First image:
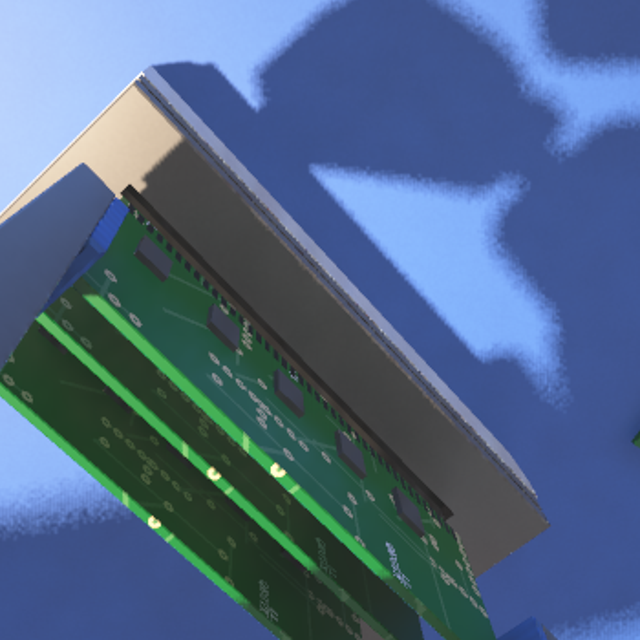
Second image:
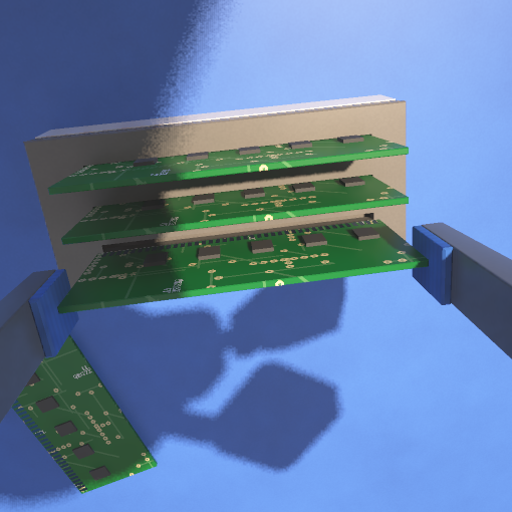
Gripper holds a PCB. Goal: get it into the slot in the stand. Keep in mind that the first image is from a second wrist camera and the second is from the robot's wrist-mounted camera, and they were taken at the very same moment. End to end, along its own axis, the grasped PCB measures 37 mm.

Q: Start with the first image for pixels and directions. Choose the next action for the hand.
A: It's lined up and straight, so slide it straight in.
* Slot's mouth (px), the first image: (300, 366)
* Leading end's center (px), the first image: (301, 382)
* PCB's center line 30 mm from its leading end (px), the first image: (311, 478)
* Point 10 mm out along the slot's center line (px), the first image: (302, 391)
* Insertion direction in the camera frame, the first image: [0.00, -0.39, 0.92]
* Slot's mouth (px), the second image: (240, 232)
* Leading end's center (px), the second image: (241, 238)
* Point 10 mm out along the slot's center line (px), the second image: (241, 241)
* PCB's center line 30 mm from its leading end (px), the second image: (246, 275)
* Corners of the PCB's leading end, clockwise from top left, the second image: (104, 252), (373, 219), (373, 225), (105, 257)
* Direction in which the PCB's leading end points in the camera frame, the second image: [-0.10, -0.35, 0.93]
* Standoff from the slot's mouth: 7 mm
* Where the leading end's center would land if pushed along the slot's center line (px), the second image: (240, 232)
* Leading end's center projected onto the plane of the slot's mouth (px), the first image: (299, 365)
